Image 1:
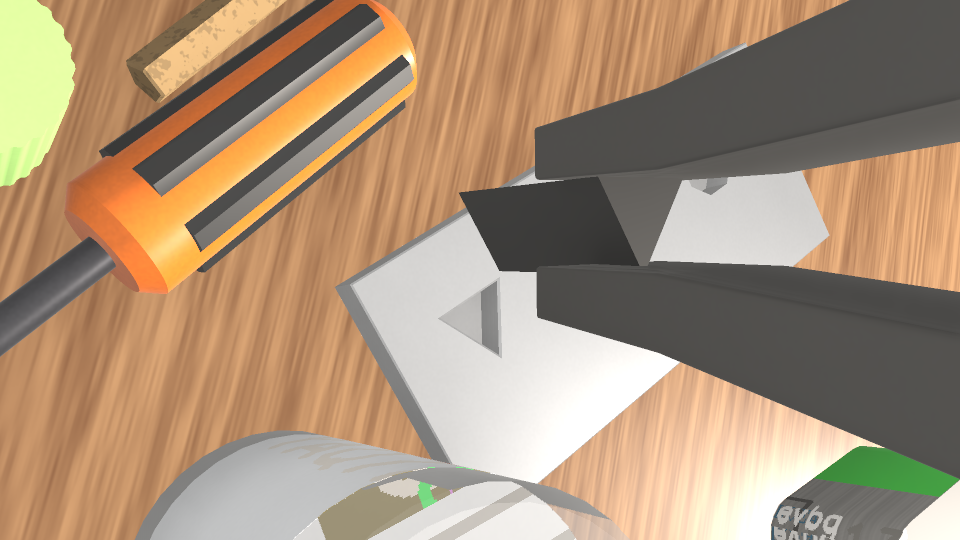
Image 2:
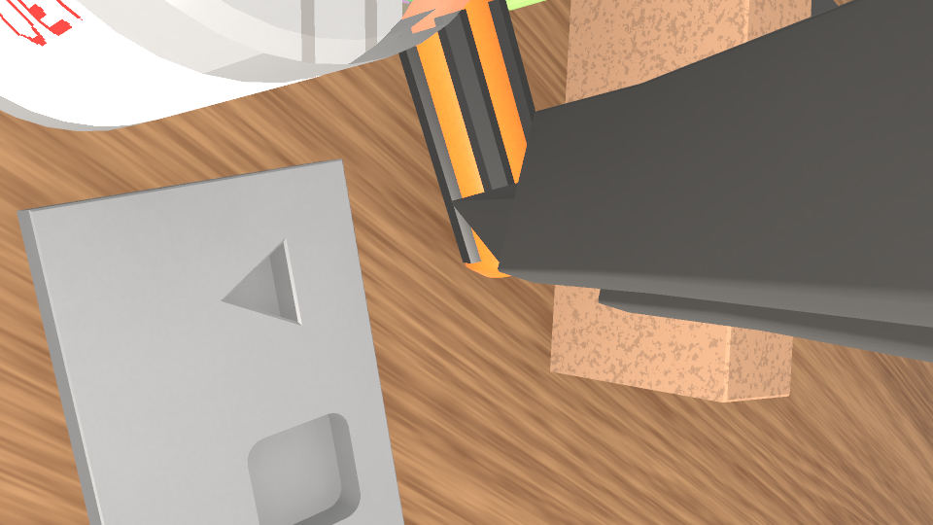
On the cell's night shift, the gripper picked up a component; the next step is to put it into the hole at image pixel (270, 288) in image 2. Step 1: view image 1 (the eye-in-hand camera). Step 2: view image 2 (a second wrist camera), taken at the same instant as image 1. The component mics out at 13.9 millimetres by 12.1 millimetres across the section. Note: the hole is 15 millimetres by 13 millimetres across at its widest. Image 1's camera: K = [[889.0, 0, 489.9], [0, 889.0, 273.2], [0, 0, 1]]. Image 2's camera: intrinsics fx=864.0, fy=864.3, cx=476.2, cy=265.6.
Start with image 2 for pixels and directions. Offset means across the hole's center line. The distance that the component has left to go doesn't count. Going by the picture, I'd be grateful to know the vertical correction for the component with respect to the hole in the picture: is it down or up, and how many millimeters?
Down, 13.7 mm
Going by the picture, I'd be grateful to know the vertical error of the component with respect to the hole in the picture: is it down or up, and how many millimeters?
Up, 13.7 mm
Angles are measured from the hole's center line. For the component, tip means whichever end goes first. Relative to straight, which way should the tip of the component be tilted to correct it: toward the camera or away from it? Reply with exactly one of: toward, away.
toward
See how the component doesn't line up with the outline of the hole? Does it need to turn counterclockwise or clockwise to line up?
counterclockwise
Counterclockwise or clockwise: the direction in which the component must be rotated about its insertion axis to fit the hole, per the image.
counterclockwise
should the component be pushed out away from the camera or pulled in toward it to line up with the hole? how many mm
pulled in toward the camera, 18.6 mm
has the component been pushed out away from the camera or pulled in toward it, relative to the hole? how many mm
pushed out away from the camera, 18.6 mm
